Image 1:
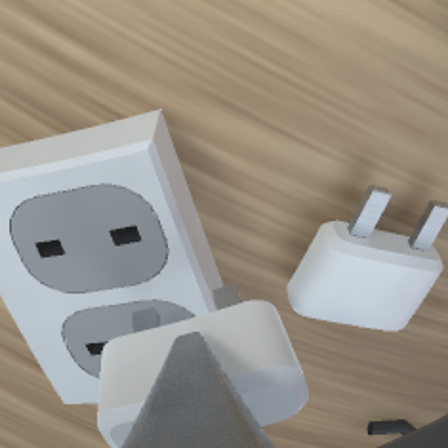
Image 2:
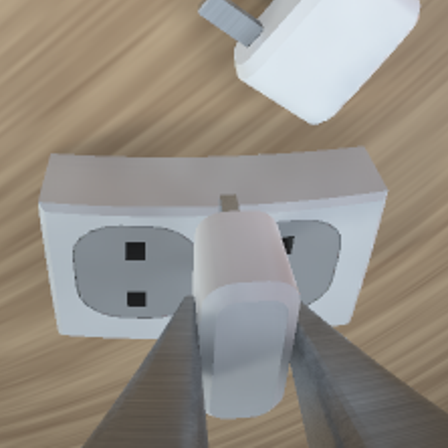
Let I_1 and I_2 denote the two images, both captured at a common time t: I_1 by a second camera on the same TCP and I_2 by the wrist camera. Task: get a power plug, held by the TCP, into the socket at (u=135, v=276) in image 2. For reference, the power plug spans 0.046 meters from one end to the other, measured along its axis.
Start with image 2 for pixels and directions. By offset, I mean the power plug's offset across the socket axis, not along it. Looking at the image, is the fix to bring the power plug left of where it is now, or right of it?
The fix is to bring it left.

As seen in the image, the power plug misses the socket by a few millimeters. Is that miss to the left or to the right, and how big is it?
To the right, 23.8 mm

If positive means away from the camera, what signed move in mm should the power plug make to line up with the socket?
+19.8 mm

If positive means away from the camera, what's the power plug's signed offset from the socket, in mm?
-19.8 mm

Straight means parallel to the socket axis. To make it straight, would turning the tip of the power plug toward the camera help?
Yes

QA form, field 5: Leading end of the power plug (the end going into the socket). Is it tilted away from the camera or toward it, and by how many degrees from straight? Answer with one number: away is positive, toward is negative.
8.6°

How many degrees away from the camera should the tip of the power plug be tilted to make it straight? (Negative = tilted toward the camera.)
-8.6°
